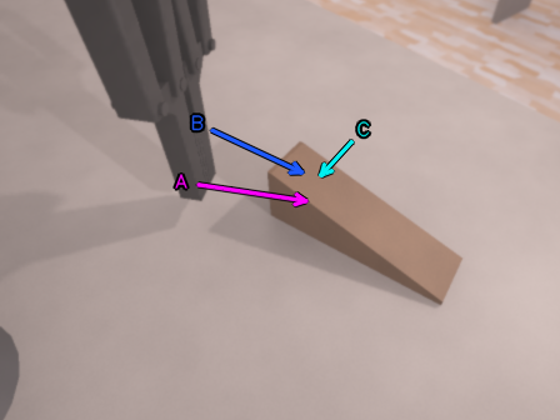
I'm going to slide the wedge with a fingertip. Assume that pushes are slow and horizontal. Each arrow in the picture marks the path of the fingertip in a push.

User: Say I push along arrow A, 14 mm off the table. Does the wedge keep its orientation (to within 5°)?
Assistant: Yes.
